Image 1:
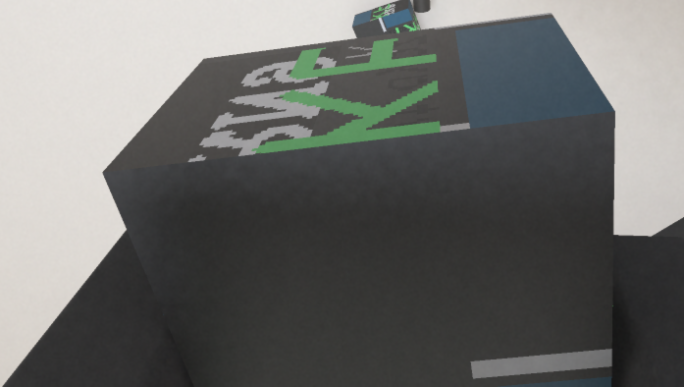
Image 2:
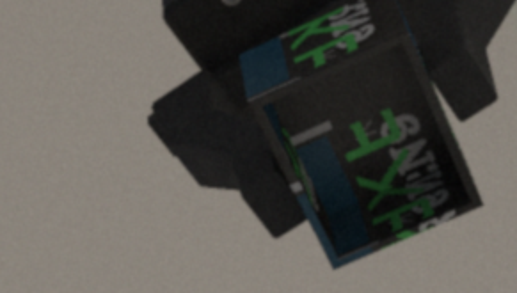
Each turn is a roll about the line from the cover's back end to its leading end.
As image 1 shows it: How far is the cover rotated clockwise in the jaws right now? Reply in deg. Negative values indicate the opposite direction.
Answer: -10
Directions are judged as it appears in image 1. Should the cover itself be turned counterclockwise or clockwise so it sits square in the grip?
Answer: Clockwise
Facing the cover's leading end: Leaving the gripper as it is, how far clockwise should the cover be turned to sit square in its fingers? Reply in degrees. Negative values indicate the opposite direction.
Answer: -10
